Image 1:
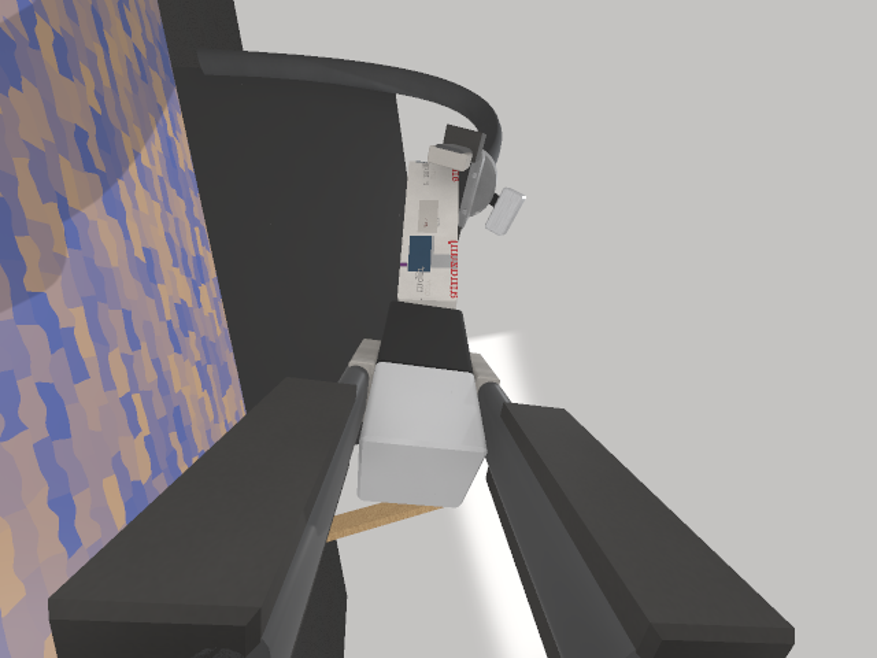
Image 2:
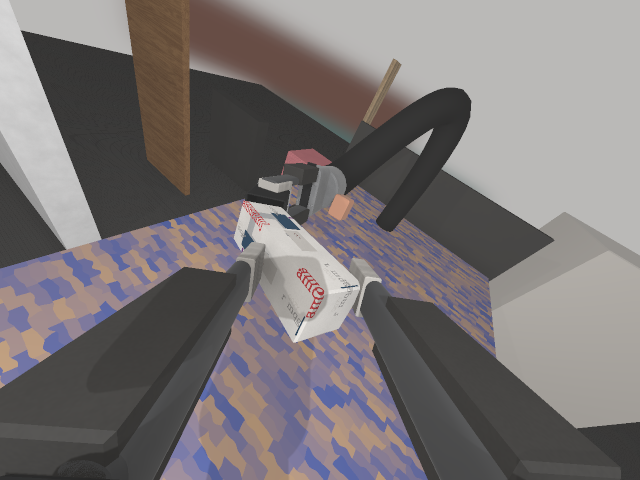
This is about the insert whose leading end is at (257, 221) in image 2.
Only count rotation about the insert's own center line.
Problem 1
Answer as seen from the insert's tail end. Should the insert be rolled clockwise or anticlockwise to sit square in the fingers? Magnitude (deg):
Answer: Anticlockwise, 13.3 deg
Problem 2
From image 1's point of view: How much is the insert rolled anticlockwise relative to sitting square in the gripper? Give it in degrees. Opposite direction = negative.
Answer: 13.3
